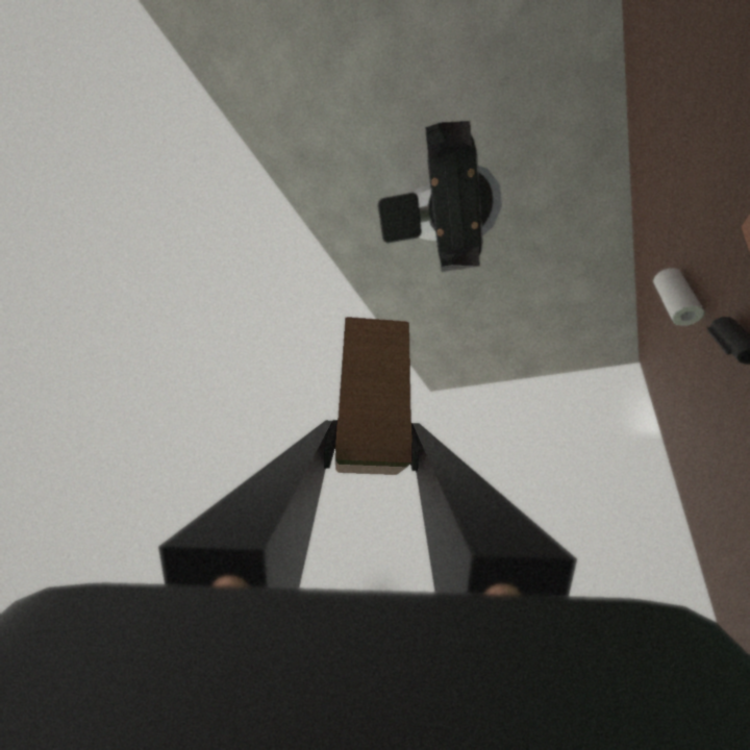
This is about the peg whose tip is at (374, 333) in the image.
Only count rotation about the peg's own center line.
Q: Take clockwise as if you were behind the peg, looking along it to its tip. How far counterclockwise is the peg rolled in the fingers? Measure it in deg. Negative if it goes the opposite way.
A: -5

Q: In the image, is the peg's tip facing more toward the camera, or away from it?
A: Away

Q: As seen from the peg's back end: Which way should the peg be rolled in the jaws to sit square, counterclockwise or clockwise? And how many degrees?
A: Counterclockwise, 5°

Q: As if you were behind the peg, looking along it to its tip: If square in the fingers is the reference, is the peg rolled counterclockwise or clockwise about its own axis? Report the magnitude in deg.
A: Clockwise, 5°
